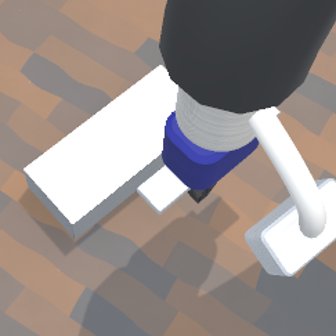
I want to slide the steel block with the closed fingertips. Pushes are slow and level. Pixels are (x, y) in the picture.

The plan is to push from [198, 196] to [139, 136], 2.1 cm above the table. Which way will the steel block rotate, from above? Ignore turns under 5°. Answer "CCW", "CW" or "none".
CCW
